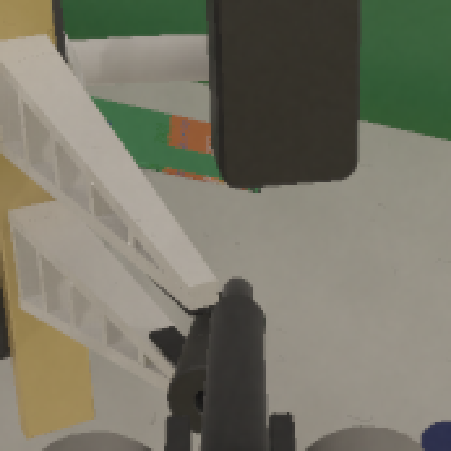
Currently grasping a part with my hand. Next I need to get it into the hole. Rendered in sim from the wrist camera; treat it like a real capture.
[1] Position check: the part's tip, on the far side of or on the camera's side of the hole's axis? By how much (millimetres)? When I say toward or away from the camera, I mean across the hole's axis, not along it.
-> 26.5 mm to the camera's side
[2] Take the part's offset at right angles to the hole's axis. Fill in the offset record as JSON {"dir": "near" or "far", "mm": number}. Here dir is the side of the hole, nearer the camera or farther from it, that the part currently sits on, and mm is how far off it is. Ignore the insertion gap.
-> {"dir": "near", "mm": 26.5}
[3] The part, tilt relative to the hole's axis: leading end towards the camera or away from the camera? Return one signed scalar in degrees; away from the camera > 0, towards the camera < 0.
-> 8
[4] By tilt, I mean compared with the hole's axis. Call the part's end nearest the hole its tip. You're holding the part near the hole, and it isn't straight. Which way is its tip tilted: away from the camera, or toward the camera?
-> away
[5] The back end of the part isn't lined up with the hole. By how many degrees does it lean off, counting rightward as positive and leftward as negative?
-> +5°
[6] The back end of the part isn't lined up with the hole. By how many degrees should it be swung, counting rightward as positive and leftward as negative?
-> -5°
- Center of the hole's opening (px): (207,402)
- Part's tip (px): (237,291)
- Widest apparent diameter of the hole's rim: 28 px
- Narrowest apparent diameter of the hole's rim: 23 px
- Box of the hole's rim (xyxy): [193, 390, 220, 414]
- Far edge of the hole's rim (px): (203,413)
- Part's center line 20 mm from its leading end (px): (236,360)
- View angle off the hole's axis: 33°
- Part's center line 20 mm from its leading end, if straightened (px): (211,377)
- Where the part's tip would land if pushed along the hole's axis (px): (253,239)
